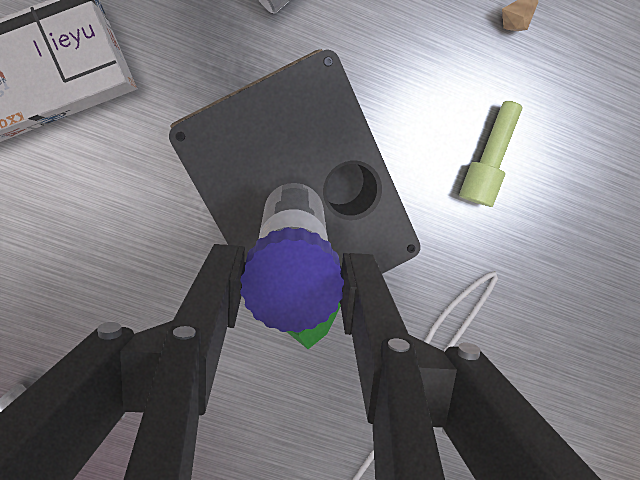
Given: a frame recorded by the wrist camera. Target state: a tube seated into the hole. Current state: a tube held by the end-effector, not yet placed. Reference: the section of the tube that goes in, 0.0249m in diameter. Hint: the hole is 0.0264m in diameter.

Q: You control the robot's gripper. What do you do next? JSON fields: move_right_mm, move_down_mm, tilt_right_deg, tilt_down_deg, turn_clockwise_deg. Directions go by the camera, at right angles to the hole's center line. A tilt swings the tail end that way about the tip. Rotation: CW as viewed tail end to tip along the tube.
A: {"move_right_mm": 34.5, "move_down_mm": -0.5, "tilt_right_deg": 7, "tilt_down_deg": -6, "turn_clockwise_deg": 0}
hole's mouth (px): [352, 190]
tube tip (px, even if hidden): [293, 211]
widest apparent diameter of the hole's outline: 53 px
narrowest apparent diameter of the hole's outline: 50 px
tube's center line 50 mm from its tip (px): [292, 258]
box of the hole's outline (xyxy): [327, 164, 378, 216]
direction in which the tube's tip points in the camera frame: [-0.03, -0.38, 0.93]
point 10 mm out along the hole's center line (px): [357, 194]
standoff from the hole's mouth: 41.4 mm
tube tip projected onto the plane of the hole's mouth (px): [284, 193]
